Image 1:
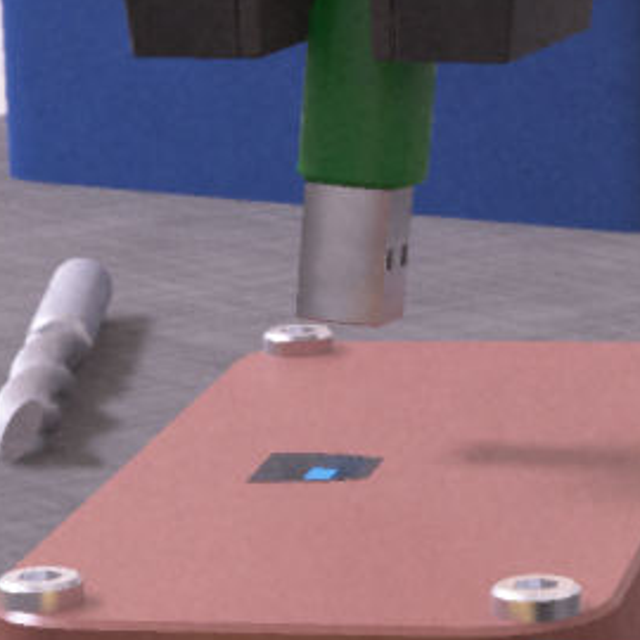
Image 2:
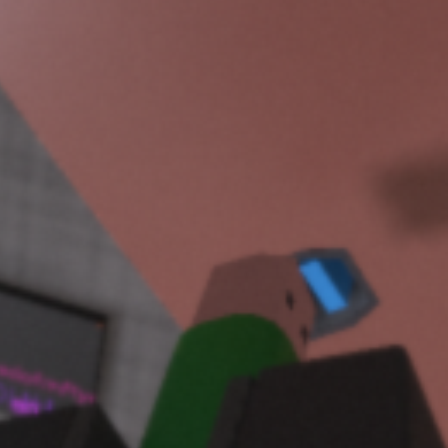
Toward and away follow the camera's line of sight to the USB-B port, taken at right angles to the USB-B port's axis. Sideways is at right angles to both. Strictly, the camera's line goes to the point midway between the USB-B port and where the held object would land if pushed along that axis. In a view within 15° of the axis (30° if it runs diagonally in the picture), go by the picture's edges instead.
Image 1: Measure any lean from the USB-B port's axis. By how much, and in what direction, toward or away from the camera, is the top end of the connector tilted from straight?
2° away from the camera
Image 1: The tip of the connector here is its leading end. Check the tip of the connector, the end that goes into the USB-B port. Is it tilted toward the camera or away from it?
Toward the camera
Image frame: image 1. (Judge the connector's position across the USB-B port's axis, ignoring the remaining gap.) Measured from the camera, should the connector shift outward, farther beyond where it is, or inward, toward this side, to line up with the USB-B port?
Inward
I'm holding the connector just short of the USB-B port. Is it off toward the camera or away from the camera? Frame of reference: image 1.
It's off away from the camera.
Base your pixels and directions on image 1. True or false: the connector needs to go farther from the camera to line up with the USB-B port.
False
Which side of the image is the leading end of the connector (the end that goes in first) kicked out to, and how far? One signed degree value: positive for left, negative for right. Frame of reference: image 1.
6°
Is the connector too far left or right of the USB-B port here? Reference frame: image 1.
right
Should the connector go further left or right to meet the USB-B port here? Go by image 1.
left
